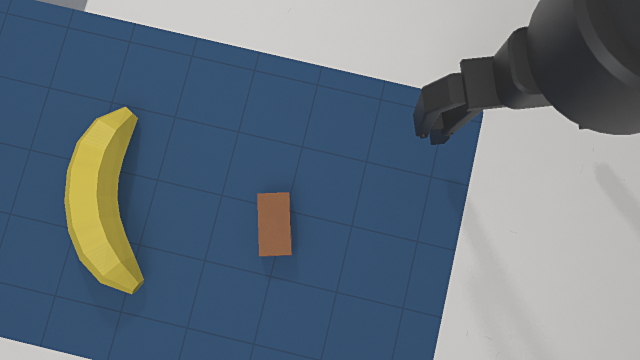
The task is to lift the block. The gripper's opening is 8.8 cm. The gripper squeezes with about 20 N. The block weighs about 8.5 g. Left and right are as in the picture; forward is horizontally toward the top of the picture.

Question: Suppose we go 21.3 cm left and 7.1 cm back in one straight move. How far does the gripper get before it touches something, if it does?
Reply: About 21.0 cm
